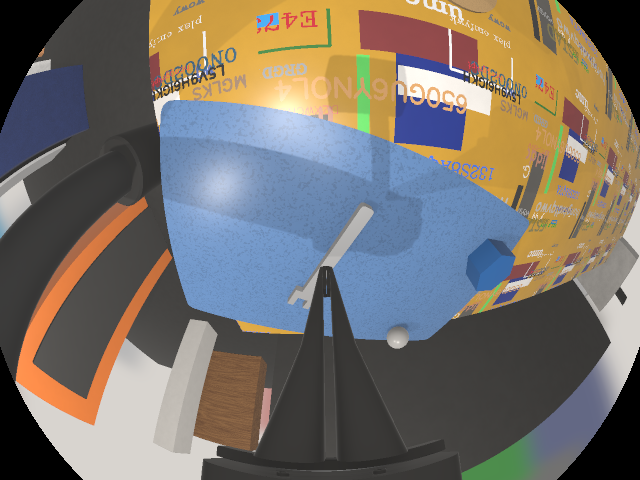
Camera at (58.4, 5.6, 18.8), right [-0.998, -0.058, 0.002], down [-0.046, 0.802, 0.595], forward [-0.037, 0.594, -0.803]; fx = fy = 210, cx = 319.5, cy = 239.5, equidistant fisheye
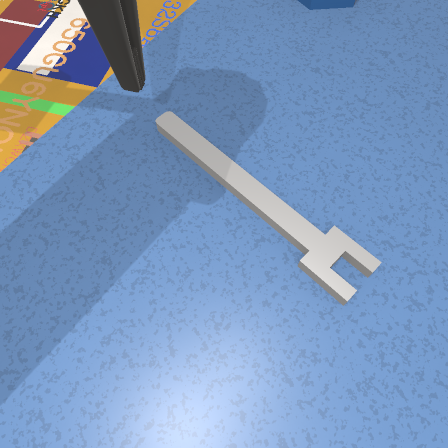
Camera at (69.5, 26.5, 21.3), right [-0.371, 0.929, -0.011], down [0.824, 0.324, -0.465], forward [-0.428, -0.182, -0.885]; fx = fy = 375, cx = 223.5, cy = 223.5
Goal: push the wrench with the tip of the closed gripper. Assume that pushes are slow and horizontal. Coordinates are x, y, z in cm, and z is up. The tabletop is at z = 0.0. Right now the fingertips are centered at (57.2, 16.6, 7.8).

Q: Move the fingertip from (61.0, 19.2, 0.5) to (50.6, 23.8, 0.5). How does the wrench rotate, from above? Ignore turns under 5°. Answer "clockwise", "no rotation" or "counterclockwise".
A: clockwise
